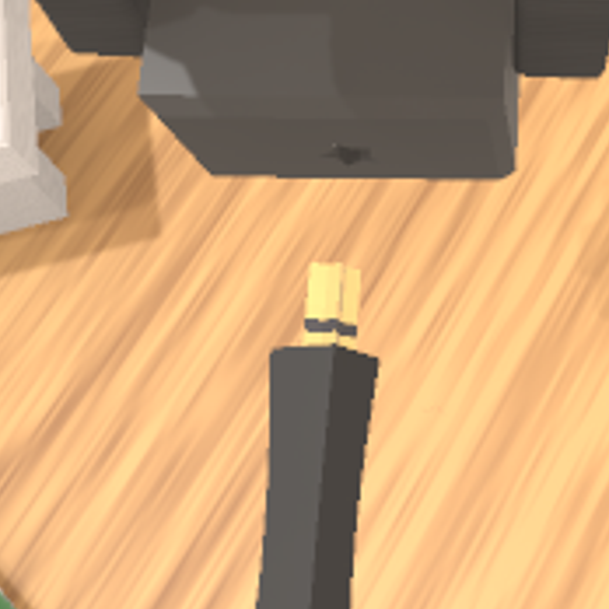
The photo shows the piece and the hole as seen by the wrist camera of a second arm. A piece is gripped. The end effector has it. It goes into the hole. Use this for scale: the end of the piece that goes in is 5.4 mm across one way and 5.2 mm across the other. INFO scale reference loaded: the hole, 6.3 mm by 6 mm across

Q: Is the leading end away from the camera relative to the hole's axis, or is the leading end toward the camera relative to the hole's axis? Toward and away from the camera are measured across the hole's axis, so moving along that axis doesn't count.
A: Away
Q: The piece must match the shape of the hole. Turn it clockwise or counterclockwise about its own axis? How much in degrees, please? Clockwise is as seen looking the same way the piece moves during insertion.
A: Can't tell exactly from this view: probably between 45.0° clockwise and 14.0° clockwise. I'd look again from closer, or from another side.
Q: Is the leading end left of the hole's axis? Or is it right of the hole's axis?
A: Left
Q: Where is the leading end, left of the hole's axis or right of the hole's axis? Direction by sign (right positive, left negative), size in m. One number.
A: -0.001
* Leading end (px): (333, 268)
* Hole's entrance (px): (351, 155)
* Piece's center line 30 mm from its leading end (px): (307, 570)
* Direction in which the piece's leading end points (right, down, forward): [0.04, -0.96, 0.28]
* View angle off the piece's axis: 75.5°
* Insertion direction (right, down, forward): [0.03, -0.96, 0.28]
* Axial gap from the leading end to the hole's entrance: 0.011 m
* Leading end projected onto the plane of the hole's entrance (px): (341, 165)
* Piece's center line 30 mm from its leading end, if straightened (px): (309, 570)
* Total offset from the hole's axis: 0.004 m
